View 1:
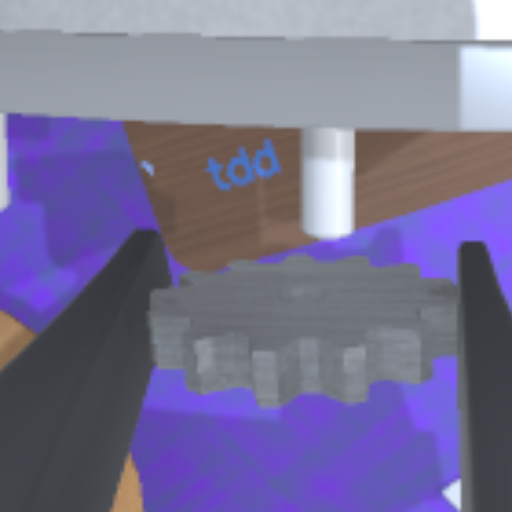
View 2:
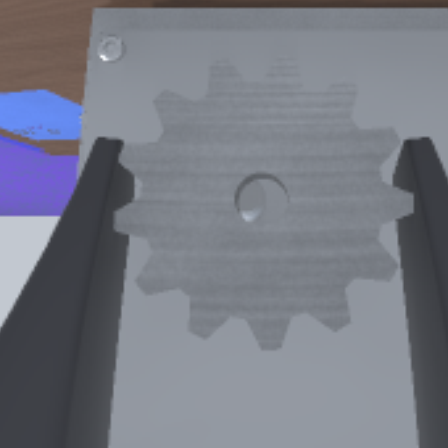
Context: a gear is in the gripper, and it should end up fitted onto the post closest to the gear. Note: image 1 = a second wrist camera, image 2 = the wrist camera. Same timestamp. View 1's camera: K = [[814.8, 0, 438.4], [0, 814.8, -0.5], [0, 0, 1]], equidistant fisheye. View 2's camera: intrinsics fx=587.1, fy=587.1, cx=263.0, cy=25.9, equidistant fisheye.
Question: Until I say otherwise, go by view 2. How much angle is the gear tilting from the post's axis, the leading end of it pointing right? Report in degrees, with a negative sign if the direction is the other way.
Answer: 2.0
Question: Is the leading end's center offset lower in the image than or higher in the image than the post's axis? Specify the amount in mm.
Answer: lower, 2 mm
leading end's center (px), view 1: (302, 294)
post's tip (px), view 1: (327, 233)
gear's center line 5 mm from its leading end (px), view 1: (304, 324)
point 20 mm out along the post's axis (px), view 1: (329, 350)
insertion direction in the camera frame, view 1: [0.01, -1.00, 0.04]
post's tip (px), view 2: (243, 195)
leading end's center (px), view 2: (263, 203)
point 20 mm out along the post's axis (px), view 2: (238, 181)
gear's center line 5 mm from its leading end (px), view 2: (262, 200)
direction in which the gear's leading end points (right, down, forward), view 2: [0.03, 0.38, 0.93]
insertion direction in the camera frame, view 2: [0.00, 0.38, 0.92]
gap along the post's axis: 10 mm
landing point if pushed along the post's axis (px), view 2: (263, 207)
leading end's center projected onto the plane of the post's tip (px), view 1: (301, 236)
